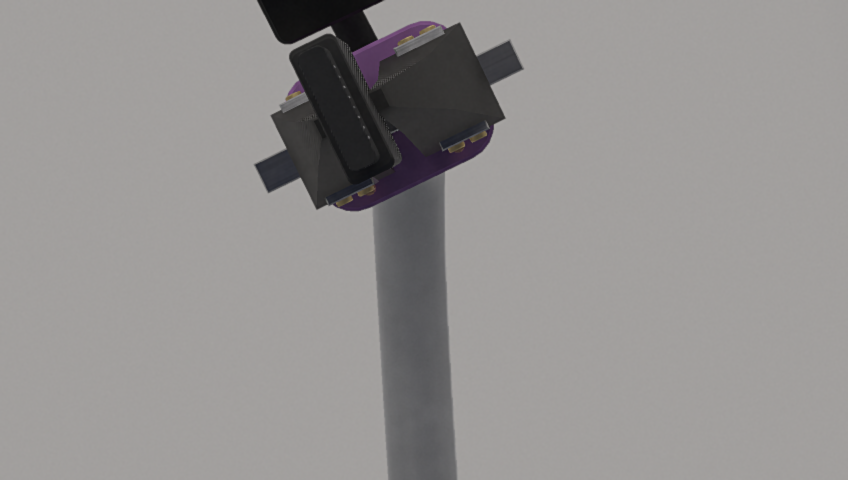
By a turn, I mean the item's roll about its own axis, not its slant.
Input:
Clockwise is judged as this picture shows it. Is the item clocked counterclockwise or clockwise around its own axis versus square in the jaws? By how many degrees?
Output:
0°
